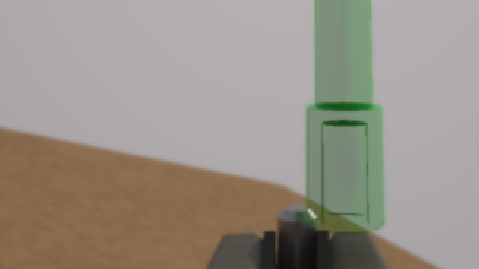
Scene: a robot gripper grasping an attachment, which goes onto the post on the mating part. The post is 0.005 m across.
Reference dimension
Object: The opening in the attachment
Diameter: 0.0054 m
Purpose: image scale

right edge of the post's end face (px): (309, 208)
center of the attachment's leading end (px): (345, 223)
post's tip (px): (297, 208)
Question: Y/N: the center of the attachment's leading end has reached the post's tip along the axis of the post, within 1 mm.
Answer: yes
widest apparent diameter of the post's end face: 25 px
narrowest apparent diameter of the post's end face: 7 px
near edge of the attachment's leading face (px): (347, 235)
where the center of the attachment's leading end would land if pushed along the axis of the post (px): (345, 224)
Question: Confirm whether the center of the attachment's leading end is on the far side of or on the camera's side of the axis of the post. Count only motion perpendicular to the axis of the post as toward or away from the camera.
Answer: camera's side
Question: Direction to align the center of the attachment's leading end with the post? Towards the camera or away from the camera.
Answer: away
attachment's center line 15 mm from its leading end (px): (343, 89)
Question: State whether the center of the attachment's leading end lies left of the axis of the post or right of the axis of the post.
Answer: right
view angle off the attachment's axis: 75°
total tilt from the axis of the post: 0°
